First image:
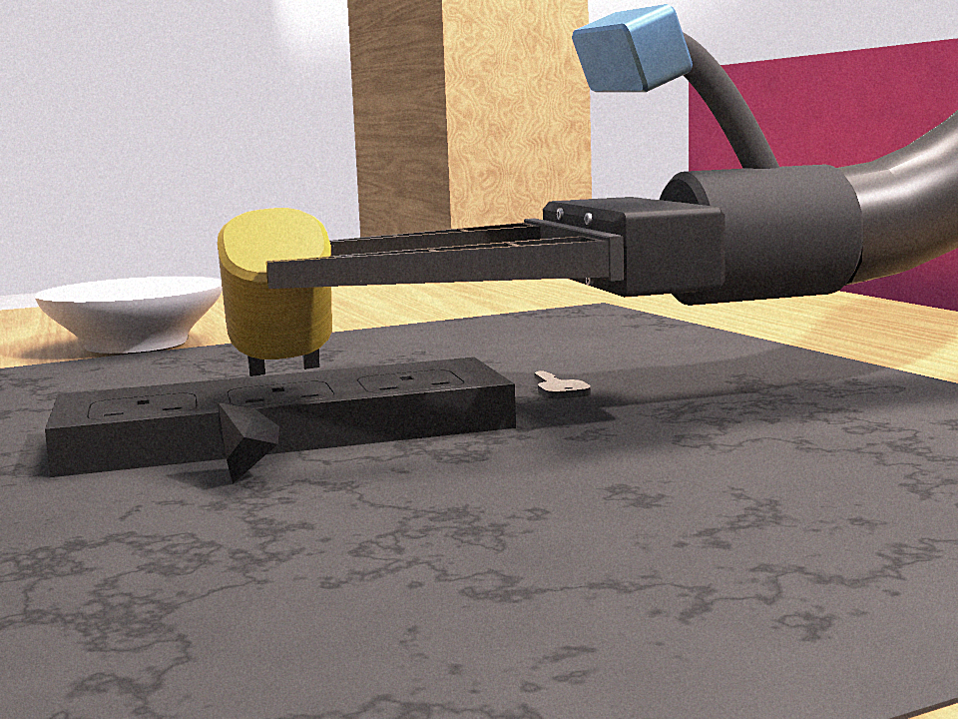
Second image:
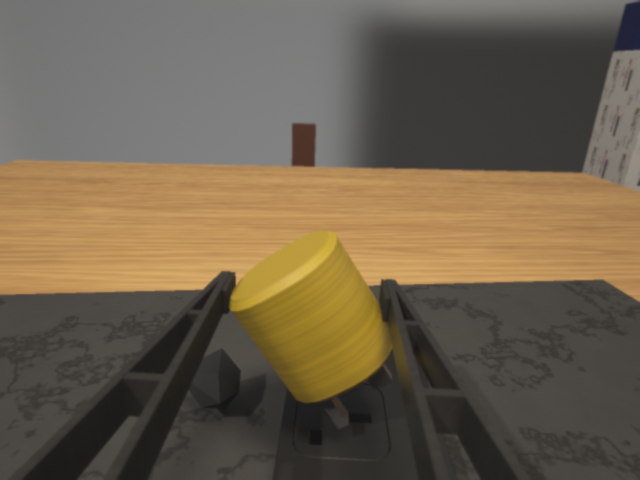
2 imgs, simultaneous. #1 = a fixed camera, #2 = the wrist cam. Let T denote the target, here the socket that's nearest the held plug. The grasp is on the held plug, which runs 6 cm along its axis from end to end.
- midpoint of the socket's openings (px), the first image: (280, 393)
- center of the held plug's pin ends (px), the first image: (281, 353)
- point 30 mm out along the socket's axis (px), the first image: (275, 320)
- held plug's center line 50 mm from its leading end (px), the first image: (275, 260)
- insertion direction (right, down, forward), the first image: [0.04, 0.98, 0.19]
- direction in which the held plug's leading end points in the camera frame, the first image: [-0.07, 0.71, 0.70]
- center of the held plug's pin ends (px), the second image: (365, 391)
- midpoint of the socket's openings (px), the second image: (341, 416)
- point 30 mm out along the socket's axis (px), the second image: (345, 352)
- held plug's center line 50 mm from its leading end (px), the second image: (295, 286)
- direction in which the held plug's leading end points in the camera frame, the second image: [0.52, 0.82, 0.25]
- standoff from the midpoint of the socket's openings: 14.8 mm
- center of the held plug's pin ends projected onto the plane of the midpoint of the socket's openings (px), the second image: (362, 421)
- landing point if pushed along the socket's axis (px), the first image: (283, 388)

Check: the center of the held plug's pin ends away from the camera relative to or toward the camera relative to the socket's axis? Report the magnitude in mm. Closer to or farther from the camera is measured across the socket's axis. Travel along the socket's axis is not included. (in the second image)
toward, 1.5 mm

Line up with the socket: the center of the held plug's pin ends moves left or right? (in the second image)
left

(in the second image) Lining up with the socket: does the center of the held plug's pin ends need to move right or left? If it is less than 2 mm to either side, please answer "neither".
left

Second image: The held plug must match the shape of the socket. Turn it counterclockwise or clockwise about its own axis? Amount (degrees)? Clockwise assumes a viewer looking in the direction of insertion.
0°

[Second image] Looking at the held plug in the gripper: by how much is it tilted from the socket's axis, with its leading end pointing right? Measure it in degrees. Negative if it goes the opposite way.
34

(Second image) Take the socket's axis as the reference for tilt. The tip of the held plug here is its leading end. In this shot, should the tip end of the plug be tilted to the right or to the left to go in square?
It should be tilted to the left.
